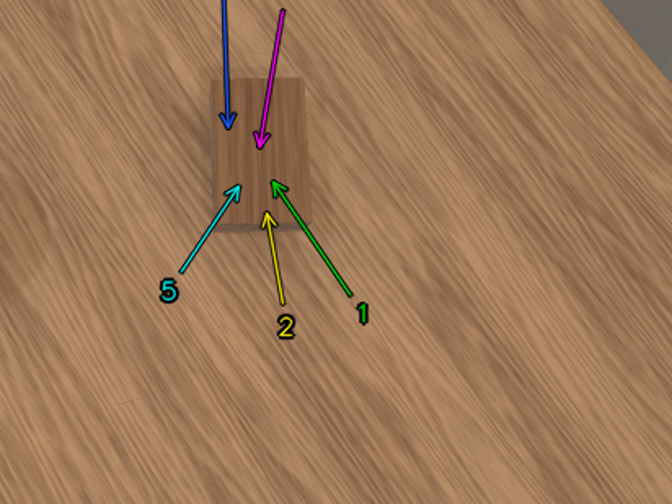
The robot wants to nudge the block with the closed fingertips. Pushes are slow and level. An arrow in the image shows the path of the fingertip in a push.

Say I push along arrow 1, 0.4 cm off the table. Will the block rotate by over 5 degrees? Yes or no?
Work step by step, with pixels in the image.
The push goes from [350, 295] to [273, 182].
In the image, it goes mostly up.
The center of mass is at [258, 156]. Projected to the push's height, it's at [256, 160].
The push's line passes through the center of mass.
Pushing up, through the center of mass, slides it with almost no turn.
Answer: No
